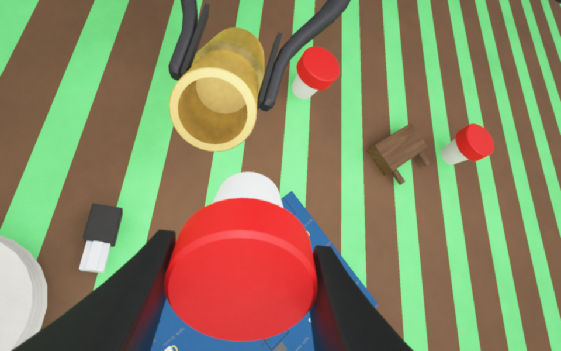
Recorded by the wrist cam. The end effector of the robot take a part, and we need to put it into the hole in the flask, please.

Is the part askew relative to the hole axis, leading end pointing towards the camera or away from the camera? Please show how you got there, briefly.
If it were straight, the part would be seen about 31° from end-on
It's seen about 33° from end-on
Its tail end leans 33 - 31 = 2° away from the camera, so its leading end points towards the camera
Final answer: Towards
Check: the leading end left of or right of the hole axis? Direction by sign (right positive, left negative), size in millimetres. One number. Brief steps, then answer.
Leading end at [248, 199], hole at [212, 112]
Gap along the axis ≈ 25.6 mm
Pushed straight in, it lands at [251, 162]
Its miss has a component of 48.4 px right
Scale that way ≈ 2.91 px/mm
Offset = 48.4 / 2.91 = 16.6 mm
Final answer: +16.6
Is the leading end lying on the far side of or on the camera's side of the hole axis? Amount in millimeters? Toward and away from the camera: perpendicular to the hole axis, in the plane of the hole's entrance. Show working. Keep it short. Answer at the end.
Leading end at [248, 199], hole at [212, 112]
Gap along the axis ≈ 25.6 mm
Pushed straight in, it lands at [251, 162]
Its miss has a component of 40.3 px away from the camera
Scale that way ≈ 2.68 px/mm
Offset = 40.3 / 2.68 = 15.0 mm
Final answer: Far side, 15.0 mm
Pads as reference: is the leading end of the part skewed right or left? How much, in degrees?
0°
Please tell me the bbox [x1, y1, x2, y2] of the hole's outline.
[177, 77, 247, 144]
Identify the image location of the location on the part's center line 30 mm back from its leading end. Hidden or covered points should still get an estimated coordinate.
[243, 272]
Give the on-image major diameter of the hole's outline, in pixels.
71 px
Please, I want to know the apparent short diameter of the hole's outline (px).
65 px
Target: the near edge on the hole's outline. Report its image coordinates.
[219, 78]
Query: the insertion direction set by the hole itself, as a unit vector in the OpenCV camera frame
[-0.04, -0.46, 0.89]
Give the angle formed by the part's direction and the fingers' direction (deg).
1°
